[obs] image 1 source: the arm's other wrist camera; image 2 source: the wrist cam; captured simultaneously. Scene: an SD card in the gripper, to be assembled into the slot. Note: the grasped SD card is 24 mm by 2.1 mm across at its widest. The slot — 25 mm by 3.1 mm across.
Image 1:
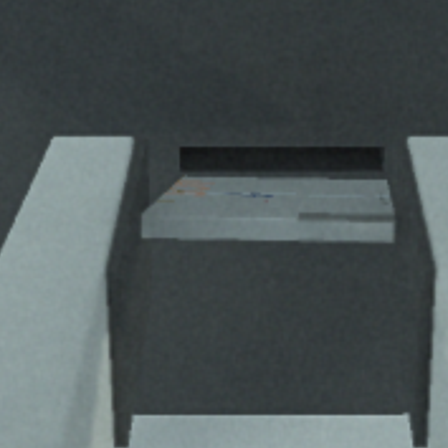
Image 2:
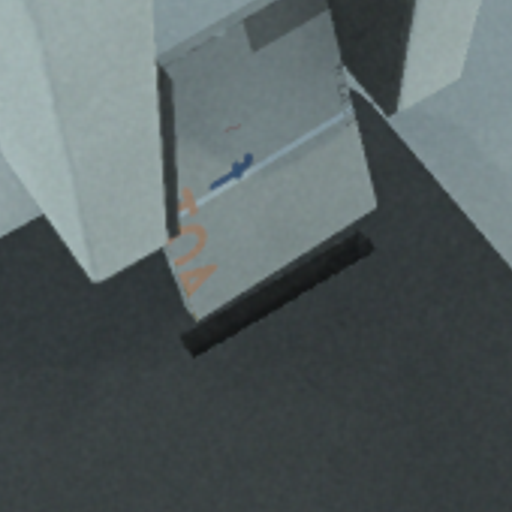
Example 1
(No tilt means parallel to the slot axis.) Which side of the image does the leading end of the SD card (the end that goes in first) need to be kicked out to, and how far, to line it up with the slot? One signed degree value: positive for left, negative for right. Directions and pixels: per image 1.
3.1°

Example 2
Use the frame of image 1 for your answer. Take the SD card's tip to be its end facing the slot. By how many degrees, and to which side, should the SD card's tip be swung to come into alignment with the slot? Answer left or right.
3.1 degrees, left

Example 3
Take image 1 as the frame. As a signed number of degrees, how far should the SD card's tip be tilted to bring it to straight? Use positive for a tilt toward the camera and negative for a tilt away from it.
+20.2°

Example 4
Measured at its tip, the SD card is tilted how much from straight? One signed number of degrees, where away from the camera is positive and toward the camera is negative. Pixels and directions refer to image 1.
+20.2°

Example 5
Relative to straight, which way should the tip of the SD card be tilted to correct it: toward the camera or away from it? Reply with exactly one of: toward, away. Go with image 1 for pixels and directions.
toward
